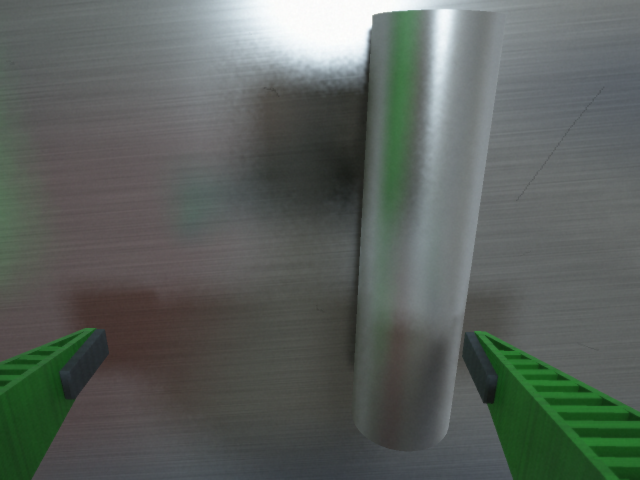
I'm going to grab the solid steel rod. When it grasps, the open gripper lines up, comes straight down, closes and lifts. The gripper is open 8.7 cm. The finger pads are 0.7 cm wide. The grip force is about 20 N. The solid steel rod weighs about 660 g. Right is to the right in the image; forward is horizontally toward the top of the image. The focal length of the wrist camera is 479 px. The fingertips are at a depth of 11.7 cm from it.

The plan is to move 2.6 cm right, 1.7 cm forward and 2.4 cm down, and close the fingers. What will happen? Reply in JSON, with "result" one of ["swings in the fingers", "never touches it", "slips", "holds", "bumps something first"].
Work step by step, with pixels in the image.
Open fingertips: [227, 242] and [541, 244]
Their height above the table: 1.5 cm
Way in: clear.
The fingers overlap it by 1.6 cm from their tips.
Width at the pads: 3.0 cm
Once gripped, the pads press on it head-on.
Weight: about 660 g
Center of mass: [415, 245], 0.1 cm horizontally from the middle of where it's gripped
The pads can hold that.
Answer: {"result": "holds"}

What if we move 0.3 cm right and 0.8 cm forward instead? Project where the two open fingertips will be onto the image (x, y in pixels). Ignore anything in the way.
[114, 310] and [478, 313]
